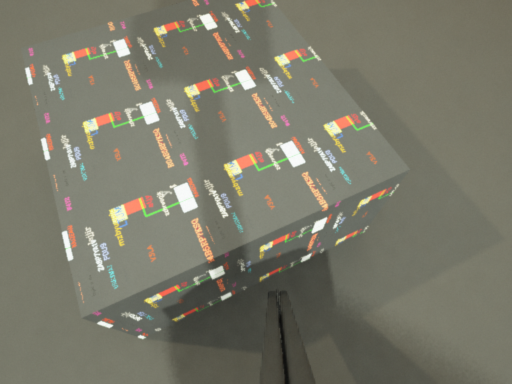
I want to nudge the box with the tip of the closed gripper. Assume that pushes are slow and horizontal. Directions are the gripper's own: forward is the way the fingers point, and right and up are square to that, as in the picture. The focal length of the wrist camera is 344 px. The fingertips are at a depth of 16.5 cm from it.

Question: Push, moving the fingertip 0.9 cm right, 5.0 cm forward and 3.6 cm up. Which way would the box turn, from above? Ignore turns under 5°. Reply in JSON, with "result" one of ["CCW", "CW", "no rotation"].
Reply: {"result": "CCW"}

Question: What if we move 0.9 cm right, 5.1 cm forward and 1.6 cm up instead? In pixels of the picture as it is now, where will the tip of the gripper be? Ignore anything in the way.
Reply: (288, 216)

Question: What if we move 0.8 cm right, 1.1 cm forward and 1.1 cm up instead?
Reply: (292, 266)

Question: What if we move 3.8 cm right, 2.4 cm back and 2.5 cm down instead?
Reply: (363, 379)

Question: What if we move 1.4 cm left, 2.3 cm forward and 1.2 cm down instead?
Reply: (249, 287)
